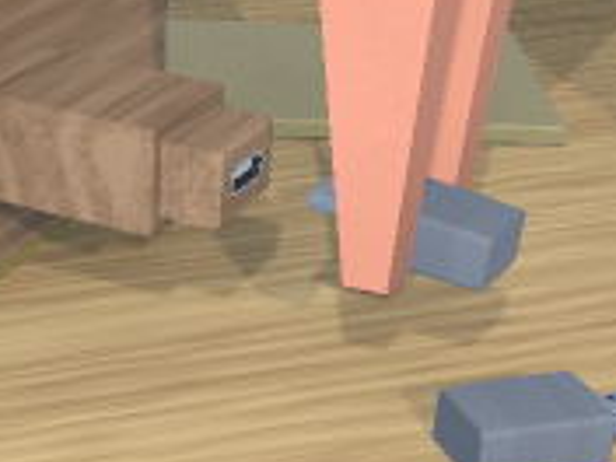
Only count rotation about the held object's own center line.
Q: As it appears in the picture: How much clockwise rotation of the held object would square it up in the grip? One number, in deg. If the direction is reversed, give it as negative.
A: 0
